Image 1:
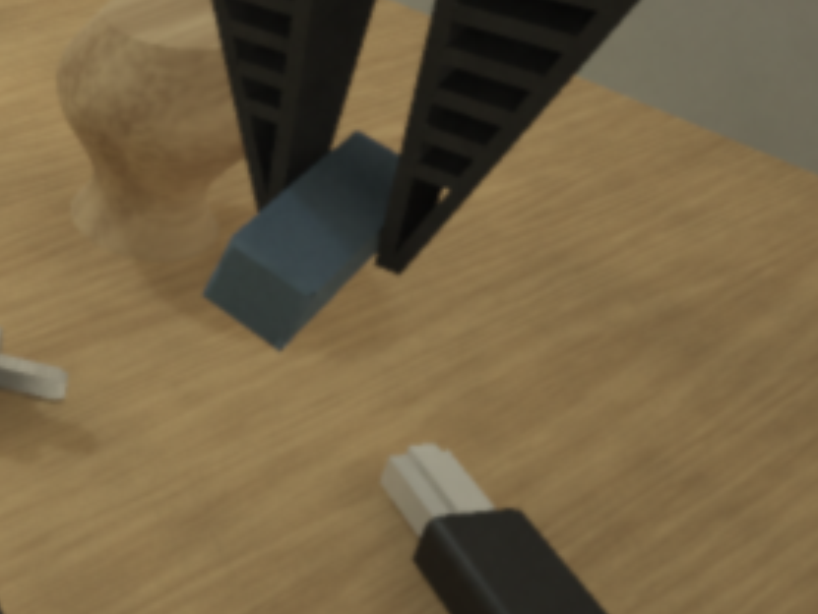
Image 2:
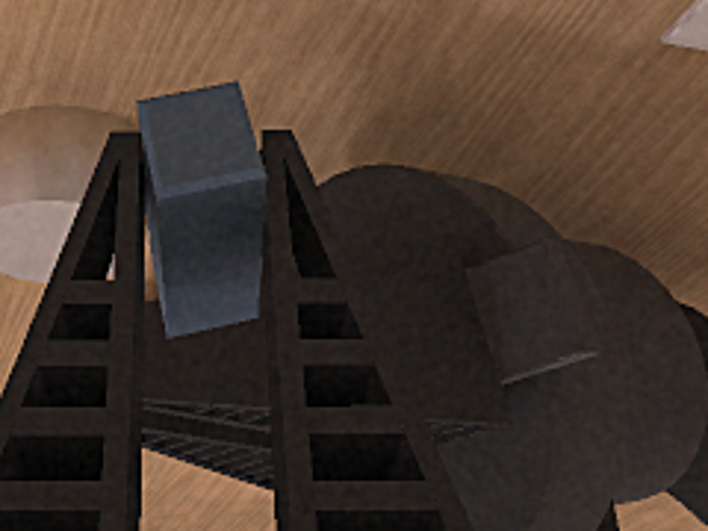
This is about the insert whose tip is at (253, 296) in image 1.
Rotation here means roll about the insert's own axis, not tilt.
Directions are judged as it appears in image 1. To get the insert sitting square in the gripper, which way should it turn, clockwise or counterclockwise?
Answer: Counterclockwise
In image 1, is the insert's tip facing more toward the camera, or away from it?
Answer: Toward
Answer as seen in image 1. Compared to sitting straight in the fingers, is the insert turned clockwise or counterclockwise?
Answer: Clockwise
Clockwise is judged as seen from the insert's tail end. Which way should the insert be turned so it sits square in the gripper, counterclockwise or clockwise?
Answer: Clockwise
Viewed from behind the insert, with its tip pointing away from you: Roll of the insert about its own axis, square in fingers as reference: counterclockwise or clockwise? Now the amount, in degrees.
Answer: Counterclockwise, 12.0°
